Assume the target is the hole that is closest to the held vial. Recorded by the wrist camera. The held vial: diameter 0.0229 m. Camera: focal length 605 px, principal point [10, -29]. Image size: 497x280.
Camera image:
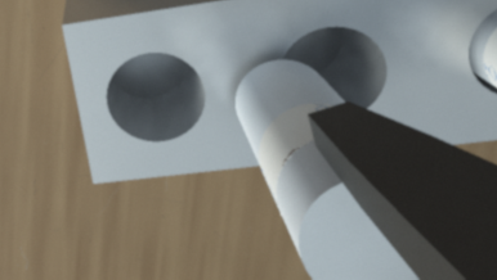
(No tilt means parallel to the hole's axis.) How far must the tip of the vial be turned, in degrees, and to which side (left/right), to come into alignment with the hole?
4 degrees, left
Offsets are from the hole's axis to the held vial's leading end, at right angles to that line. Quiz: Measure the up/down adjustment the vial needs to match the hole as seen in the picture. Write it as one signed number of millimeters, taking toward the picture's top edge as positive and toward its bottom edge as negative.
+7 mm
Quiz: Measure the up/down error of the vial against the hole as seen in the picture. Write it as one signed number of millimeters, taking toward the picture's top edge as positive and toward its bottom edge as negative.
-7 mm
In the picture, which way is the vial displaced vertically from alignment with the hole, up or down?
Down
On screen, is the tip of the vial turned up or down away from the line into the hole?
down
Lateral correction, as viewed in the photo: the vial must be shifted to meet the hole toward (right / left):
Right
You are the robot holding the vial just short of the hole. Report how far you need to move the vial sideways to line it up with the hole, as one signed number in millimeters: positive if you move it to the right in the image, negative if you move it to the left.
+13 mm
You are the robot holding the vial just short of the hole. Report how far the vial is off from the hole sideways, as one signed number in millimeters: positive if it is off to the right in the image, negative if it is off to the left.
-13 mm
